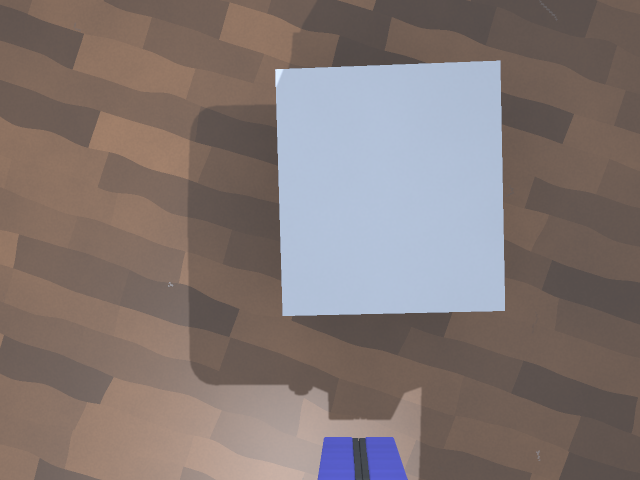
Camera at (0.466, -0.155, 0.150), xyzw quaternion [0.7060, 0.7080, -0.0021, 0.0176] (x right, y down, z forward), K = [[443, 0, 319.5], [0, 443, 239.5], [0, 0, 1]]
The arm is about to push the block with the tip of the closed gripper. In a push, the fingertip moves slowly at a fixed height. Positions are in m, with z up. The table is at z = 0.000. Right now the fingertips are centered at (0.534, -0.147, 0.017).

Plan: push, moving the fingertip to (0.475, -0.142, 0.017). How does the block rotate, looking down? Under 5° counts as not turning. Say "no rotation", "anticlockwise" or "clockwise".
no rotation

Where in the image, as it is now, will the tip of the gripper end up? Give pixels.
(377, 257)
